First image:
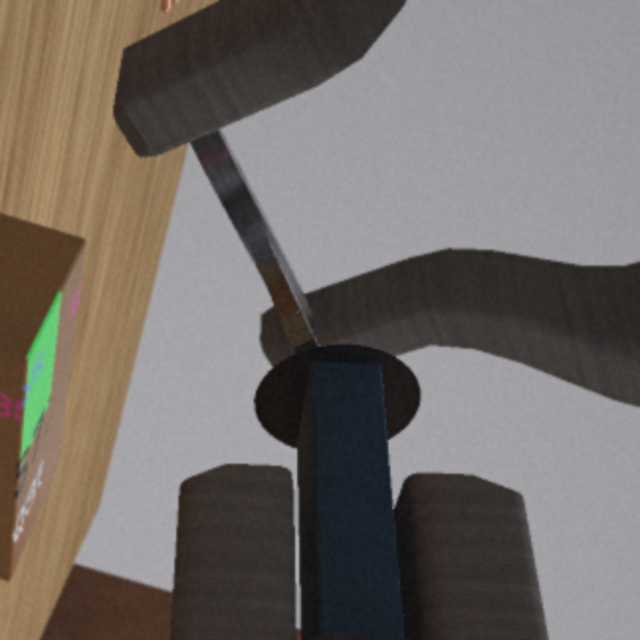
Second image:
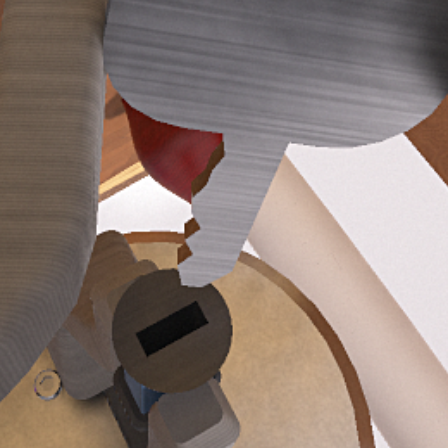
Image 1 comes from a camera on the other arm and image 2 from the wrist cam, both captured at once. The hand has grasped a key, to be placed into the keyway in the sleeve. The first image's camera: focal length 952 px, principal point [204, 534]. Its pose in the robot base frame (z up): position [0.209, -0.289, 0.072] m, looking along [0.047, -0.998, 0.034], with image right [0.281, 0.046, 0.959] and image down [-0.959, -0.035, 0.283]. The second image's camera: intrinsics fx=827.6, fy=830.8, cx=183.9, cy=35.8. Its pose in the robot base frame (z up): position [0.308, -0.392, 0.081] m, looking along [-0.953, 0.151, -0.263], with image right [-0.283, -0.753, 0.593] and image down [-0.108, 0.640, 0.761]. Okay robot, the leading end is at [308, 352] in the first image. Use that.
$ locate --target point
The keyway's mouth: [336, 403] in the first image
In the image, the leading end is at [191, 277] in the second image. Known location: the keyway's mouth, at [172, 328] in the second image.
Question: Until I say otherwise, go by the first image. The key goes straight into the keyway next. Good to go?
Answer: Not yet. Swing the key's tail end 12 degrees right and 16 degrees to the near side, pivoting on its leading end. Turn it 29 degrees counterclockwise, as seen from its tail end. Move the key 0.0020 m right and 0.0024 m to the near side. Then guide it straight in.
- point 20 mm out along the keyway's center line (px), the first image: [327, 226]
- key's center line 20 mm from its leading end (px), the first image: [263, 252]
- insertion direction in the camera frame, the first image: [-0.04, 0.84, -0.54]
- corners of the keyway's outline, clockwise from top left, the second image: [135, 333], [196, 300], [208, 323], [146, 357]
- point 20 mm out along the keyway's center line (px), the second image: [178, 263]
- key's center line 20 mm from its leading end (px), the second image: [247, 136]
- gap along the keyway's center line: 0.0077 m
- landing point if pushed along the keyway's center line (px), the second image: [187, 301]
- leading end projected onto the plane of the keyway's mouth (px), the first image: [310, 425]

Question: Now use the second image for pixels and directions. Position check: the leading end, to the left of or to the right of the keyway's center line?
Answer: right

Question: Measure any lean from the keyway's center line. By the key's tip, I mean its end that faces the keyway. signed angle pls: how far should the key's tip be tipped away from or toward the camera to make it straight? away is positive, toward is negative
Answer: +18°

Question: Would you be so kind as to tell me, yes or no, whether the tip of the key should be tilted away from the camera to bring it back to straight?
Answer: Yes
